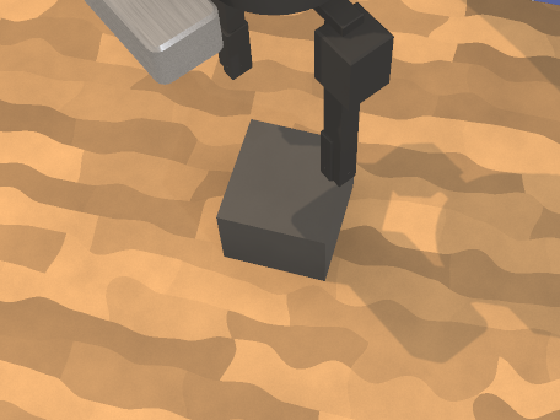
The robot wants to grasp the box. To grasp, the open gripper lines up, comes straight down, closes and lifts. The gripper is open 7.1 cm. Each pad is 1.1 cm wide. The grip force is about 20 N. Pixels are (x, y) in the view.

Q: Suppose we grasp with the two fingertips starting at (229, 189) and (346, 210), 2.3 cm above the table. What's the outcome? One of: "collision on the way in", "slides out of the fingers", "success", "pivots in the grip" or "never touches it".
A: success
